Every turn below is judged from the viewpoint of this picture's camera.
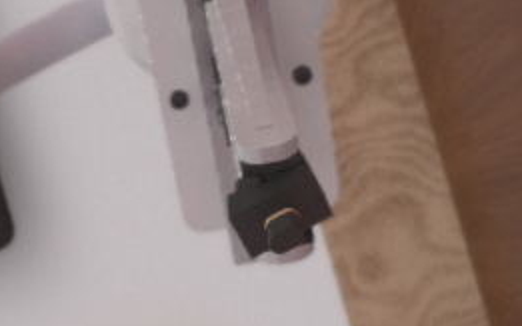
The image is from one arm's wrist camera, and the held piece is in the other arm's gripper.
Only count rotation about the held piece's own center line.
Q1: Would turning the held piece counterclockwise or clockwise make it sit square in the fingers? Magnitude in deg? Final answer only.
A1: clockwise, 19 deg
